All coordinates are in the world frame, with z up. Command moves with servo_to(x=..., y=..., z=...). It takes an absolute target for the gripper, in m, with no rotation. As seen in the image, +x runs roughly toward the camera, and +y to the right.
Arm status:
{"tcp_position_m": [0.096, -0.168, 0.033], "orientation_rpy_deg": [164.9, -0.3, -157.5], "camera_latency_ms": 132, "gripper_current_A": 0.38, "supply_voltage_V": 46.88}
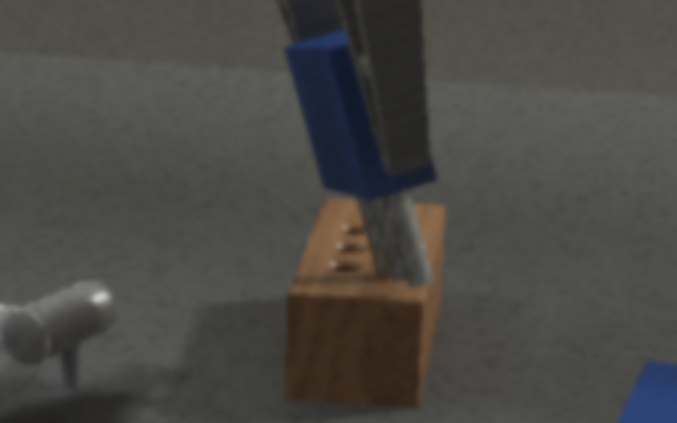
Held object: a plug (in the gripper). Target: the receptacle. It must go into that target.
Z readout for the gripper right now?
0.033

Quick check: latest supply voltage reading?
46.88 V
